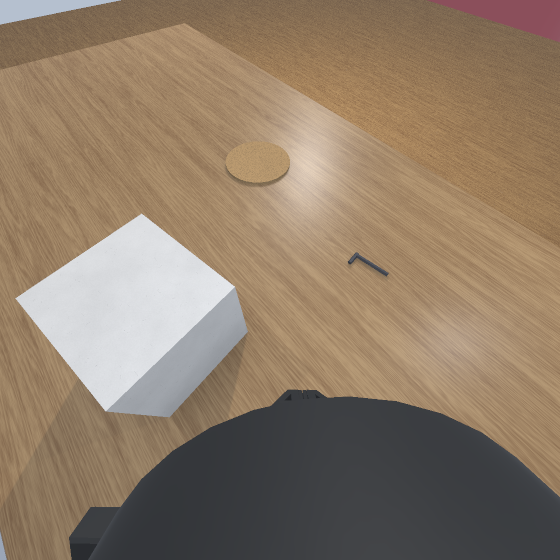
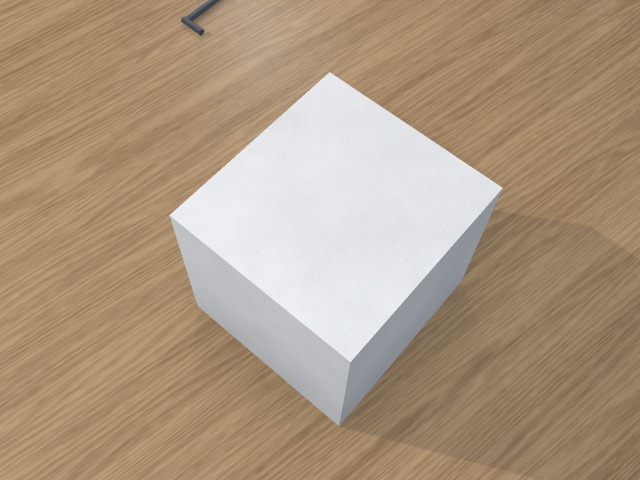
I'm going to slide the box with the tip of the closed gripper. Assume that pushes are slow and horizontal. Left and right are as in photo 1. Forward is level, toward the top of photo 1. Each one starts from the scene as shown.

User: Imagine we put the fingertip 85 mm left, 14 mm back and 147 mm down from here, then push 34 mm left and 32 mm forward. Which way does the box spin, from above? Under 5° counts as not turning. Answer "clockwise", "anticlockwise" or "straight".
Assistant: clockwise

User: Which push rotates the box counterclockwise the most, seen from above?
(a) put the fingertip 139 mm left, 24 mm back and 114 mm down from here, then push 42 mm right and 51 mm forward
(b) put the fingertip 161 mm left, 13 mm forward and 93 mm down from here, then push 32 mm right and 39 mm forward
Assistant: (a)

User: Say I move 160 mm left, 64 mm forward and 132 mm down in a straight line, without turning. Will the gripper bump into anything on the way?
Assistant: Yes

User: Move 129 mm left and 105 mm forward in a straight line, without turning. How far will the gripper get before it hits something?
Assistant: All the way

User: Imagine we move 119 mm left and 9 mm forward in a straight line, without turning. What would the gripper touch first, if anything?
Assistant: Nothing
